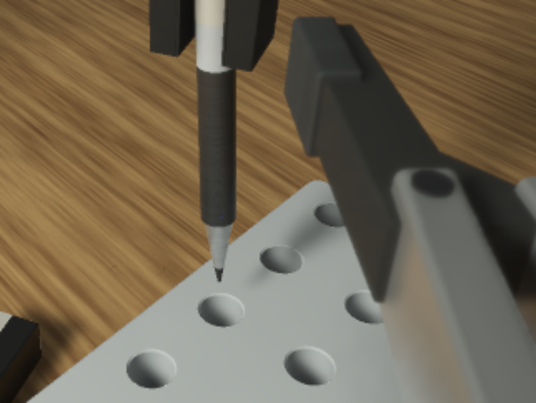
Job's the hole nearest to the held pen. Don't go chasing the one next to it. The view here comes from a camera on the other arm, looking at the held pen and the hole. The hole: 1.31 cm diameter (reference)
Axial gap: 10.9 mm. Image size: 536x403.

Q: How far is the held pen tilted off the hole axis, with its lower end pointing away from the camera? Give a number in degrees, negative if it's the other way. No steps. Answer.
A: -1

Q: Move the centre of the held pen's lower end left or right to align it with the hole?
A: right

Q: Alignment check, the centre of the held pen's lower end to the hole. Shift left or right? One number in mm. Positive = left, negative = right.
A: -1.0

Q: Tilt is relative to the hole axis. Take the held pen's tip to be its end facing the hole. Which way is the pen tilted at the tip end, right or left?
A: Right

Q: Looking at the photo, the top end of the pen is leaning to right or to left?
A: left

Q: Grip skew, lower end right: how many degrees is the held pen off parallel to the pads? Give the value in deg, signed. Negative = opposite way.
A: 4

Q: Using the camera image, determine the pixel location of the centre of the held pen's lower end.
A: (219, 281)

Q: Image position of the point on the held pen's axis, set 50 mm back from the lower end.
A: (217, 136)

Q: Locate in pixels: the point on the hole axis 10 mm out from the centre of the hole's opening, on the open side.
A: (222, 284)

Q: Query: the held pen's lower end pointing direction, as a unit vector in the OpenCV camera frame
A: [0.08, 0.88, 0.47]

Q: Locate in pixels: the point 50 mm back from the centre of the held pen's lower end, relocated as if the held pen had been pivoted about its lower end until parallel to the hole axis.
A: (226, 139)

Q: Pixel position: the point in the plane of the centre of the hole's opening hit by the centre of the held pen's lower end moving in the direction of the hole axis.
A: (217, 308)
